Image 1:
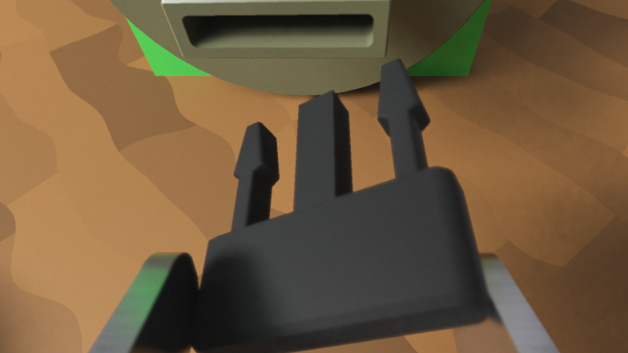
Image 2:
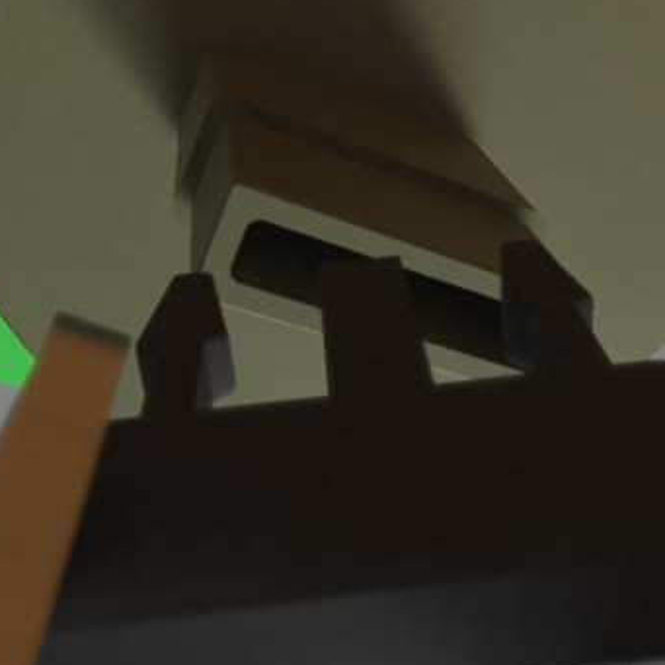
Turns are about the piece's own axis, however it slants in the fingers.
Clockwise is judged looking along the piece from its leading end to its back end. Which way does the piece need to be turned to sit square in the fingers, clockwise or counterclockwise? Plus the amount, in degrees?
counterclockwise, 30.1°

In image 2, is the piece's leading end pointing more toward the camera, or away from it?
away

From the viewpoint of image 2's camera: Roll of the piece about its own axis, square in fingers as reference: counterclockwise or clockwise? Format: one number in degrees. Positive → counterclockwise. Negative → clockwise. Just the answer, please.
30.1

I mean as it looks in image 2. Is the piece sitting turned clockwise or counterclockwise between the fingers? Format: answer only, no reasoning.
counterclockwise

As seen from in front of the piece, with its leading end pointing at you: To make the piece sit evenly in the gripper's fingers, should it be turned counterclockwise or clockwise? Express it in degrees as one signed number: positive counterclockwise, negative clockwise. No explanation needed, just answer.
30.1
